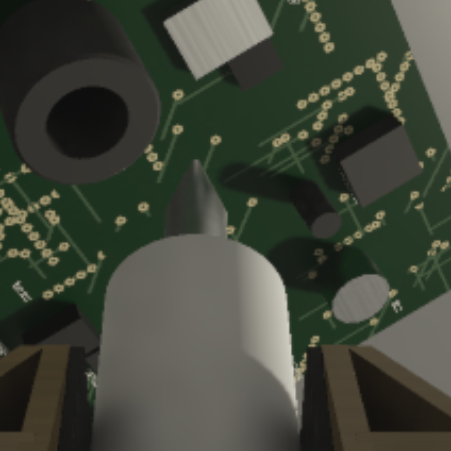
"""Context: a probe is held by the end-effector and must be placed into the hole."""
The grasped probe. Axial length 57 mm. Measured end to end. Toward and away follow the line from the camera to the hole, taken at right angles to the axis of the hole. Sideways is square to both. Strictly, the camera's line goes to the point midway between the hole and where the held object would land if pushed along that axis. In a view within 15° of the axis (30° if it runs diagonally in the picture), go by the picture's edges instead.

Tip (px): [195, 162]
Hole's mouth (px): [87, 123]
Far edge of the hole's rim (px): [104, 153]
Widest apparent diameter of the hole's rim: 85 px
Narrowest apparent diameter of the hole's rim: 70 px
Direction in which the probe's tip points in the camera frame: [0.00, -0.58, 0.82]
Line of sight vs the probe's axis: 35°
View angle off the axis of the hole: 35°
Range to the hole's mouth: 10.3 cm
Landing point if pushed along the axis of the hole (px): [163, 106]

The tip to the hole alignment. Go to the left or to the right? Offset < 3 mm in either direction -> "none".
Left

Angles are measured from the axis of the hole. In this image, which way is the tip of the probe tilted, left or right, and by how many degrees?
Right, 17 degrees

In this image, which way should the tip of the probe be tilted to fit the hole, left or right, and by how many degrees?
Left, 17 degrees
